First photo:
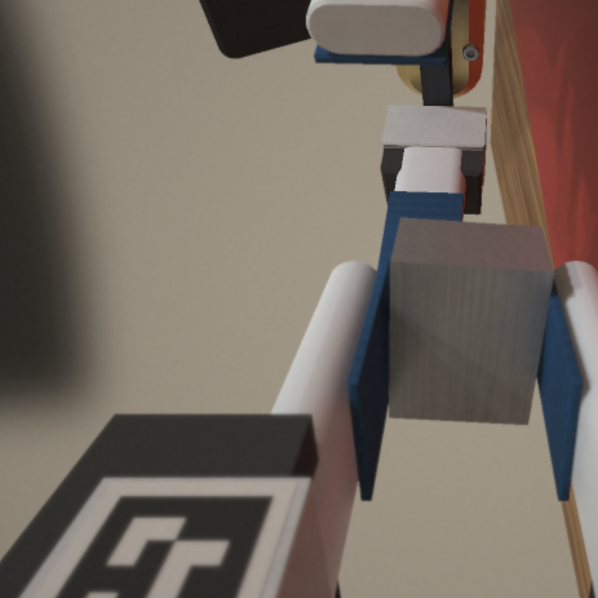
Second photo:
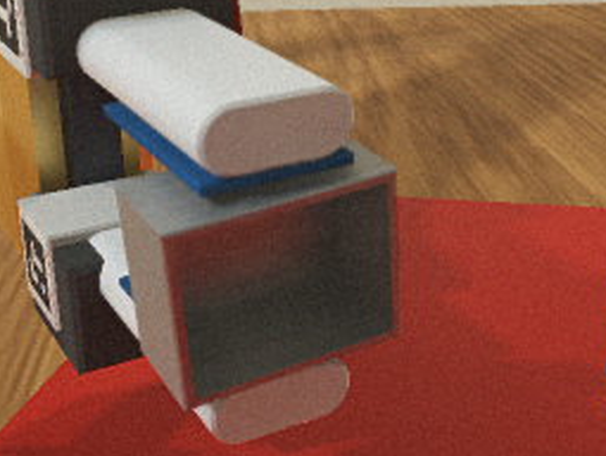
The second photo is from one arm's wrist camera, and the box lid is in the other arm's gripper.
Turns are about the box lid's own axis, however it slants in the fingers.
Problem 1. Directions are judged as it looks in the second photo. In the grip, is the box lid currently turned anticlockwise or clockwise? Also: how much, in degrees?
Anticlockwise, 4°

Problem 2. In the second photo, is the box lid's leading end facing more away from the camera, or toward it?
Toward

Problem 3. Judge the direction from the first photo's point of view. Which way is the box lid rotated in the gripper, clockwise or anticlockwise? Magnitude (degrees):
Clockwise, 4°
